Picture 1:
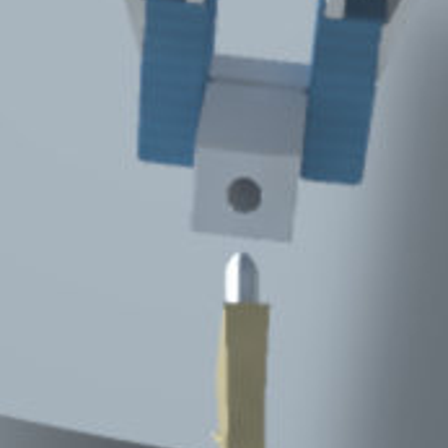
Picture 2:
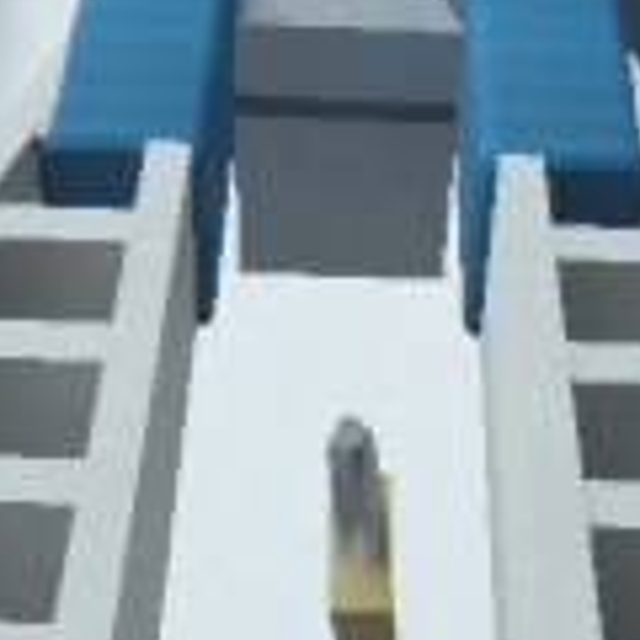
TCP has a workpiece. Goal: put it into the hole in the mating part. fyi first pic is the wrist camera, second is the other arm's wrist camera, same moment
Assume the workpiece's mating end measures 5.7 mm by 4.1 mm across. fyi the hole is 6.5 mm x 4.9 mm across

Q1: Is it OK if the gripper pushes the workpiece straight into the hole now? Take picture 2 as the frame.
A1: No. Swing the workpiece's rear end 5° left, pivoting on its leading end. Shift the workpiece 1.2 mm left and 5.3 mm to the far side. Then slide it straight in.
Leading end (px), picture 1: x=242, y=261
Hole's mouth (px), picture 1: x=244, y=196
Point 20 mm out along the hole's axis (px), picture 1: x=229, y=295
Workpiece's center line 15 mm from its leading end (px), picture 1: x=242, y=349
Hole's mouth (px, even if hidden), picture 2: x=343, y=202
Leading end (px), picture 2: x=349, y=431
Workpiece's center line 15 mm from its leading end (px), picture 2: x=361, y=548
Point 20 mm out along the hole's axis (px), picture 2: x=336, y=385
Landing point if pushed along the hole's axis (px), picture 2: x=357, y=254
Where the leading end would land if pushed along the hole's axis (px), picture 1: x=255, y=167
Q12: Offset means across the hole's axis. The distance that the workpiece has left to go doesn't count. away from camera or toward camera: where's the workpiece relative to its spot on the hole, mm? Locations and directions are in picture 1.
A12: toward camera, 5.3 mm
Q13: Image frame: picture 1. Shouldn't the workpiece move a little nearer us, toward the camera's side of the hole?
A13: No
